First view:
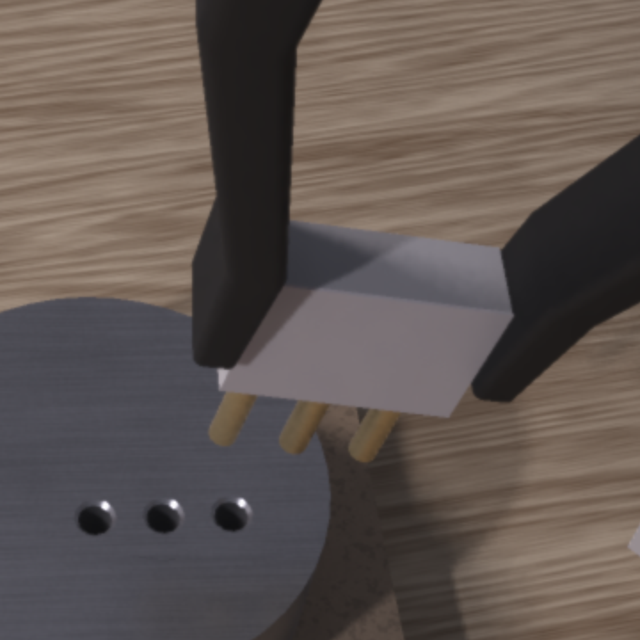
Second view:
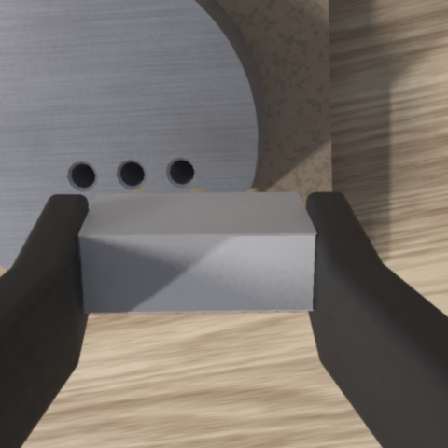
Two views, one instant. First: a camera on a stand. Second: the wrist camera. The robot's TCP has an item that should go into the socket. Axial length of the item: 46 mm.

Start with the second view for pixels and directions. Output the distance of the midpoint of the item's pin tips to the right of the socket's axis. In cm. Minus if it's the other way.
1.9

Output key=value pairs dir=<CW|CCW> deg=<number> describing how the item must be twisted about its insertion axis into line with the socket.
dir=CCW deg=3.6

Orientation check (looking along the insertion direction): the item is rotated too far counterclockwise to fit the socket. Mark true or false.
False

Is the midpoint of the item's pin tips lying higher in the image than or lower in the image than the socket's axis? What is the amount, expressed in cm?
0.1 cm higher

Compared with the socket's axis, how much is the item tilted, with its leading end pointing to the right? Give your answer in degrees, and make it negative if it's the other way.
-8.2

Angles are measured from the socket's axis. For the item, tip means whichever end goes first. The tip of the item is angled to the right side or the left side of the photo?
It is angled to the left side.
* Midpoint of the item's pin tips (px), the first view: (292, 442)
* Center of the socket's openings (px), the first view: (163, 516)
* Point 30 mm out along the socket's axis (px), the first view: (183, 416)
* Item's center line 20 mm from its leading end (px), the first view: (330, 371)
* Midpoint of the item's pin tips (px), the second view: (197, 199)
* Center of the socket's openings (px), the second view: (131, 174)
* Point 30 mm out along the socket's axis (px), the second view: (100, 208)
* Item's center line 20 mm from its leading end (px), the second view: (197, 226)
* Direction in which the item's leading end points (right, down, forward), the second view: [-0.03, -0.35, 0.94]
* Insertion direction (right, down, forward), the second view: [0.11, -0.35, 0.93]
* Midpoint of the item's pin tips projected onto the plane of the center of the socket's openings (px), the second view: (211, 174)
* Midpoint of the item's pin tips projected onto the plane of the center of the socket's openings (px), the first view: (271, 516)

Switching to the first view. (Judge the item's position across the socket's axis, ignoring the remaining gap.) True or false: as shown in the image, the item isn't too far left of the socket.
True

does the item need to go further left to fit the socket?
yes
